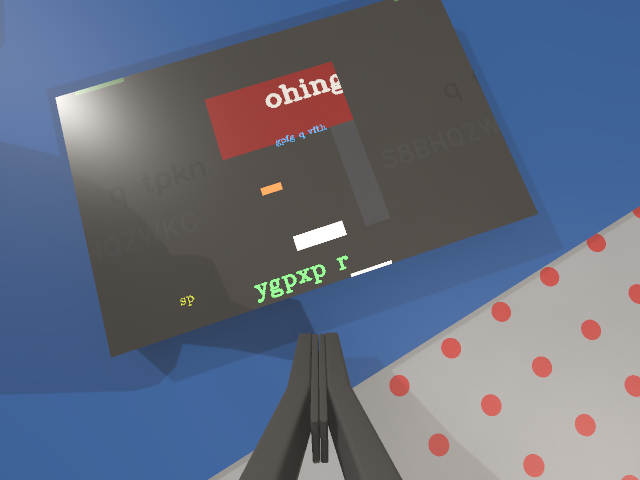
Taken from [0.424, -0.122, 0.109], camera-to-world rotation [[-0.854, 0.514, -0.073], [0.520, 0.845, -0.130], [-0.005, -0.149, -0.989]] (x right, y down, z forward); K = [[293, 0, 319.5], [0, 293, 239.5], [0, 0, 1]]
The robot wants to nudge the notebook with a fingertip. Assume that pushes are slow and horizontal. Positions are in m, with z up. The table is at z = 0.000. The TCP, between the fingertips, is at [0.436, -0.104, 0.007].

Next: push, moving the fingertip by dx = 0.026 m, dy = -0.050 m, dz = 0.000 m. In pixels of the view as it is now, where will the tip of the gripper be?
[180, 263]

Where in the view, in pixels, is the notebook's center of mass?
[290, 161]

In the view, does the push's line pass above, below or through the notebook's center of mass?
Below it

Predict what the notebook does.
It slides, and turns clockwise by about 20° (seen from above).
